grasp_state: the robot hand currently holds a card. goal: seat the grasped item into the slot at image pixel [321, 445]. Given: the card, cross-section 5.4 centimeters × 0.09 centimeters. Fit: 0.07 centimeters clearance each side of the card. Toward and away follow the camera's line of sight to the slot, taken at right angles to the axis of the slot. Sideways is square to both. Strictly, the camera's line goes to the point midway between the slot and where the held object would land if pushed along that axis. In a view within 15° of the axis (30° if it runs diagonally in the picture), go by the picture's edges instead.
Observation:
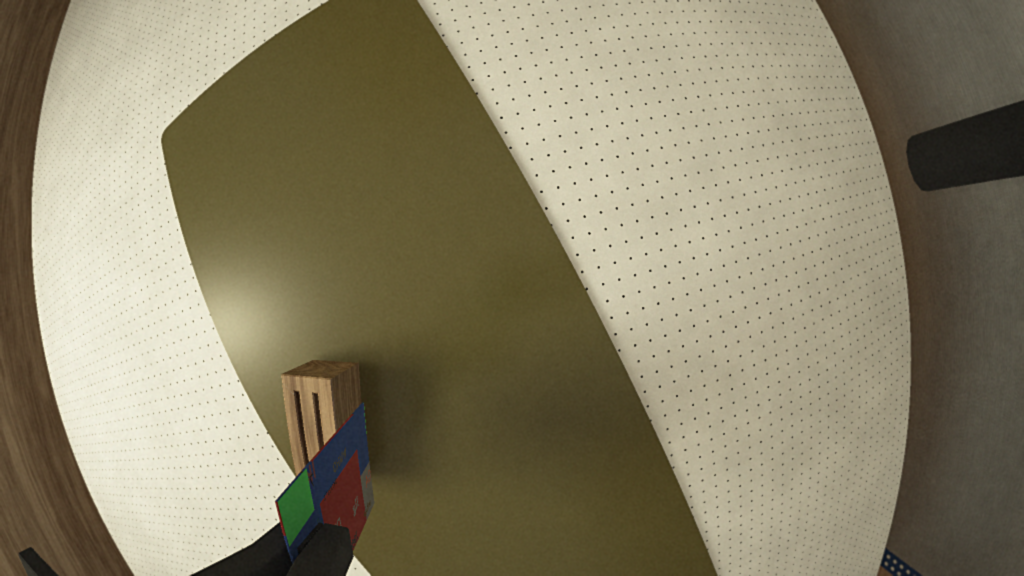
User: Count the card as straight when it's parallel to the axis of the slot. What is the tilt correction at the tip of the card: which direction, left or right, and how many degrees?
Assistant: Right, 3.0°

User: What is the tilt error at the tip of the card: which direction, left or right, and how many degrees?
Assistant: Left, 3.0°

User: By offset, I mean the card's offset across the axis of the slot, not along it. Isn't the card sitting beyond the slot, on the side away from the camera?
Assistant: No

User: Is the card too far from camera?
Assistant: No

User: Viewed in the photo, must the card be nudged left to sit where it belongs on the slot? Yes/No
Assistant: Yes

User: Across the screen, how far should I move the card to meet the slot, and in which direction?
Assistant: 19.9 mm to the left

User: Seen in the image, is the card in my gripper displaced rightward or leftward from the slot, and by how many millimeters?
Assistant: Rightward, 19.9 mm
